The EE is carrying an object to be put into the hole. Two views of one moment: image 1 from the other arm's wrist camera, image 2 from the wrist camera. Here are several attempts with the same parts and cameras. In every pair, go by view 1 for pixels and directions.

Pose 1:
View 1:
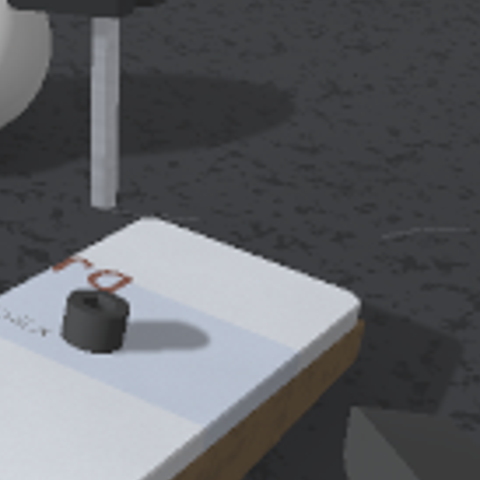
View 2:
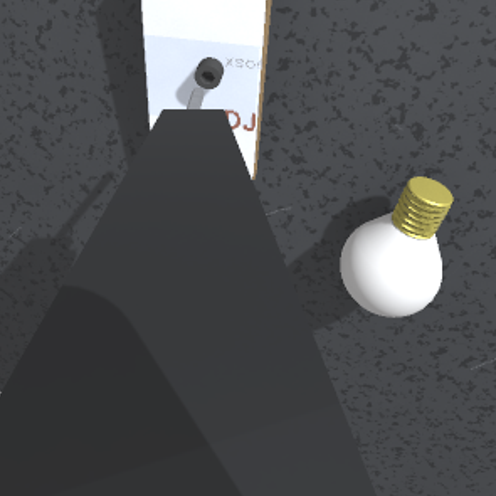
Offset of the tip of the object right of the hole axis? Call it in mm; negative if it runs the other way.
-2

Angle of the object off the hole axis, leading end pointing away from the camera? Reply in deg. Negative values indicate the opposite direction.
6

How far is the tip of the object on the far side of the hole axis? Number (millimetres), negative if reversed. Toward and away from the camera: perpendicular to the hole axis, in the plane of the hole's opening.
-4

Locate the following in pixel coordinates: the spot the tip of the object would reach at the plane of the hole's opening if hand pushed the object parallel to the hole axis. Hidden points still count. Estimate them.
(81, 309)

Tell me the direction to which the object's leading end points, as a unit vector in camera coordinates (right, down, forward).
[0.03, 0.89, 0.45]

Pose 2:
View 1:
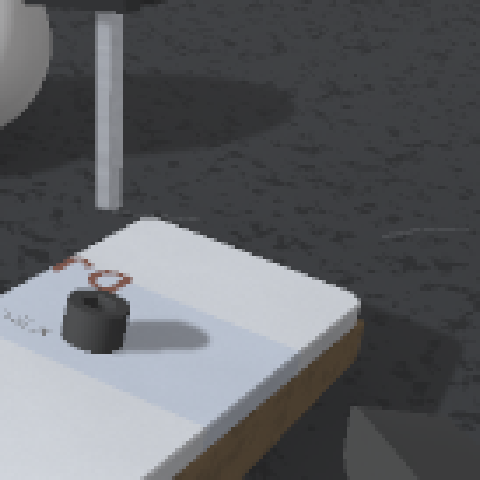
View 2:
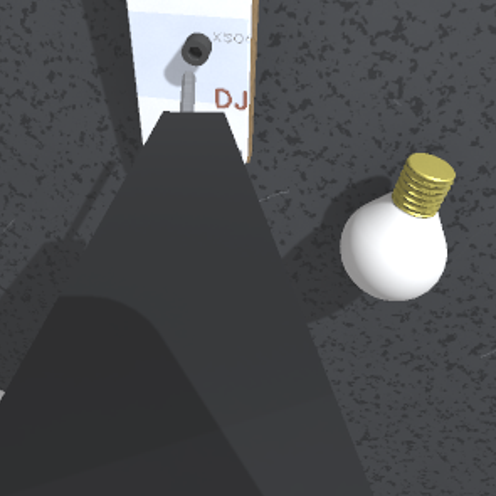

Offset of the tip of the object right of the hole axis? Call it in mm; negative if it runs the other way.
-1

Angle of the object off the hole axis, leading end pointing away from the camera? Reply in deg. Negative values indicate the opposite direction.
-5

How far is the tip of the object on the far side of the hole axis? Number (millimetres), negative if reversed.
1

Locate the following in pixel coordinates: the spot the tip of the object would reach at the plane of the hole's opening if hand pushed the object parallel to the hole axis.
(89, 298)

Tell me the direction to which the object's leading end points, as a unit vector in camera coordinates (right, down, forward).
[0.02, 0.96, 0.27]

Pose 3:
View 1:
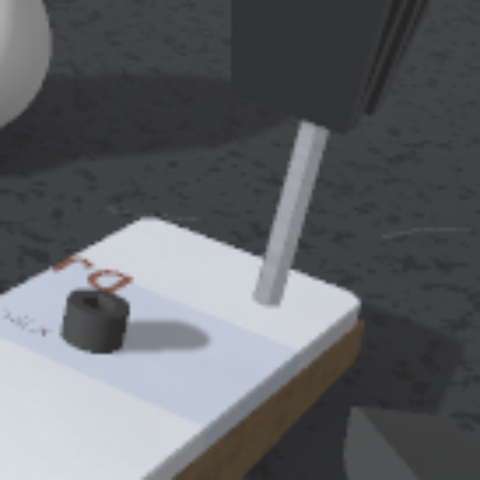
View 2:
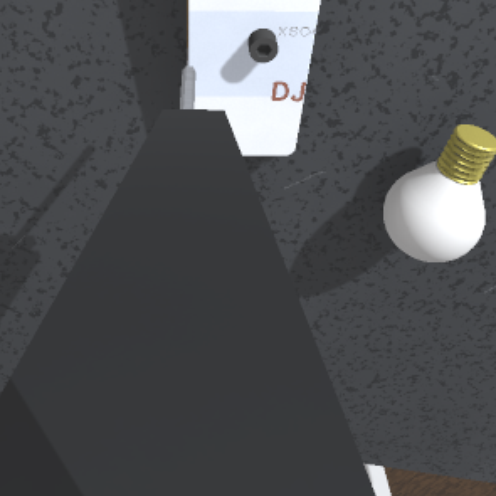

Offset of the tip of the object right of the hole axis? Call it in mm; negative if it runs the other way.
23

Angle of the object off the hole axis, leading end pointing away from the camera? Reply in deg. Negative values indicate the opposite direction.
3

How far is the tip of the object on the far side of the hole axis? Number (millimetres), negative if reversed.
-7

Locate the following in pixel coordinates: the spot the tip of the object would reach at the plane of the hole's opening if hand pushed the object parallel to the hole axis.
(251, 360)

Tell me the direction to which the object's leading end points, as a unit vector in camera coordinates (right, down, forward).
[-0.16, 0.89, 0.42]
